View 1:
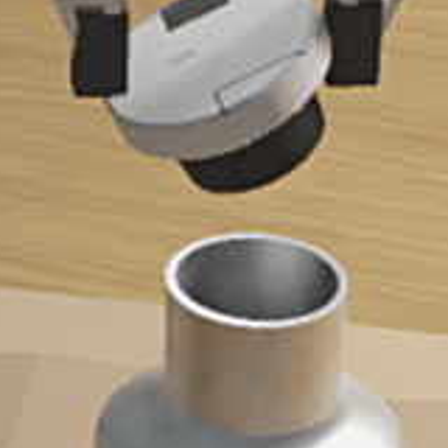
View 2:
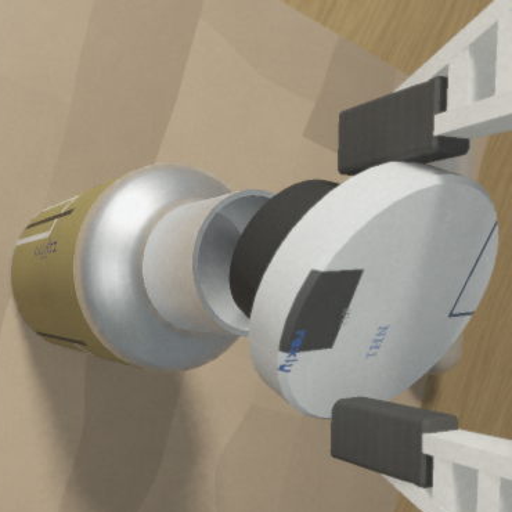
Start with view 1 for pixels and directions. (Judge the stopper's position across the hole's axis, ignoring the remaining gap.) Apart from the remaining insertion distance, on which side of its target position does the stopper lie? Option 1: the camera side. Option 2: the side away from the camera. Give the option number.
2
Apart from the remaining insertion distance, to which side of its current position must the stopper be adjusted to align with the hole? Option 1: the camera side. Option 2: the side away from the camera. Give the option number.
1
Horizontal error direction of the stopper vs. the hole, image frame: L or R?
L
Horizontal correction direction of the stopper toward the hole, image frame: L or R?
R
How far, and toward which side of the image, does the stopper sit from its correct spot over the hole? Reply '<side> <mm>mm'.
left 1mm
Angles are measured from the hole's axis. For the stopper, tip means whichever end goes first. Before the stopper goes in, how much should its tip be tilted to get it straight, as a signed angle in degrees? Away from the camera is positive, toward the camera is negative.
-10°
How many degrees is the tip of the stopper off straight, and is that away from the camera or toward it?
10°, away from the camera
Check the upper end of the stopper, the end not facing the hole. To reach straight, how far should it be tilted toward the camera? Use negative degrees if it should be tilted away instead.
-10°
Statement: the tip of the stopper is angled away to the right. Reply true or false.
true
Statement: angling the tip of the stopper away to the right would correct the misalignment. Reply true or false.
false
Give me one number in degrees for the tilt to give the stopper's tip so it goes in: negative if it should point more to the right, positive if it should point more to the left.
+24°
